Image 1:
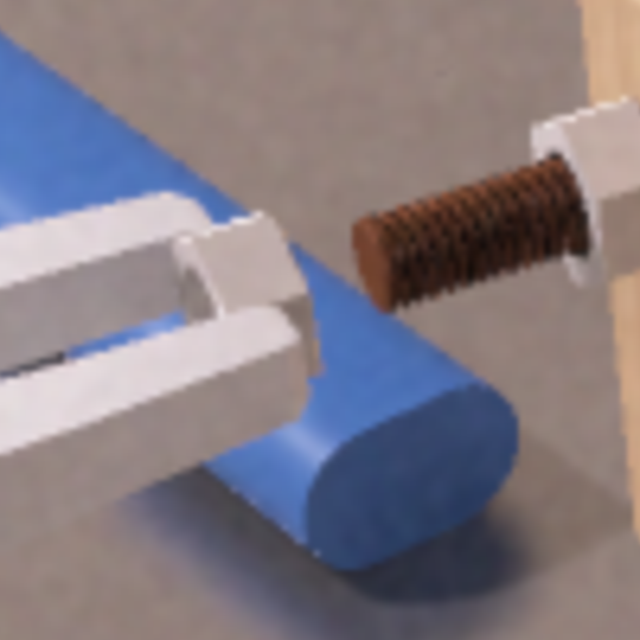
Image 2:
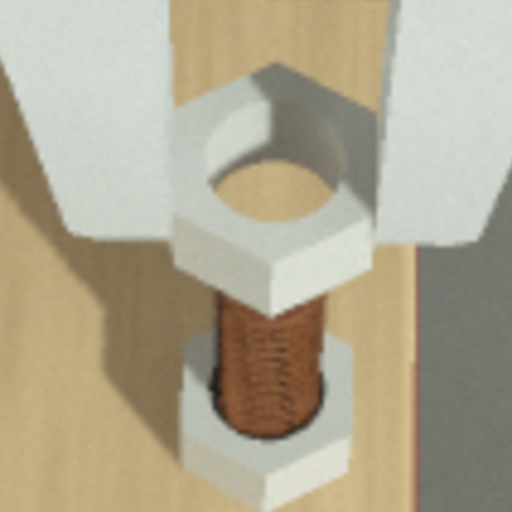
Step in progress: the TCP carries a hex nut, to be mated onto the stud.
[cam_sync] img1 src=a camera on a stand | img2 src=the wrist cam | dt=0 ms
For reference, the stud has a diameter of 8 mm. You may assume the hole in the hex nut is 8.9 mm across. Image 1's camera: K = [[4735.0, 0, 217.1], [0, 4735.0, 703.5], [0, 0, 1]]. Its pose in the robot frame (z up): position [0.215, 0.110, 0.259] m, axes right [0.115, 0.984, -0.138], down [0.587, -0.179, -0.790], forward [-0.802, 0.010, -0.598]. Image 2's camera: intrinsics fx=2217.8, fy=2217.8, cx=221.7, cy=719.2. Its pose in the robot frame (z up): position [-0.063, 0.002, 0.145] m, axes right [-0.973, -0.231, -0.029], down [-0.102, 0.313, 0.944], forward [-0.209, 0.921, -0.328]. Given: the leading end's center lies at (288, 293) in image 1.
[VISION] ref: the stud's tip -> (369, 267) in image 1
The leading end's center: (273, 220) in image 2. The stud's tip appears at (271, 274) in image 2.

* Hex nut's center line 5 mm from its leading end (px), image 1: (227, 313)
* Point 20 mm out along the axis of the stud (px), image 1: (127, 344)
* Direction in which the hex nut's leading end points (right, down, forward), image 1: [0.93, -0.32, 0.20]
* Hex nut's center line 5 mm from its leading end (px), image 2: (274, 177)
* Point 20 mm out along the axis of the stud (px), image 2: (277, 101)
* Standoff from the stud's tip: 6.8 mm
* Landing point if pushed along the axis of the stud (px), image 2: (271, 273)
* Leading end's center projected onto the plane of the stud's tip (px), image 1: (370, 267)
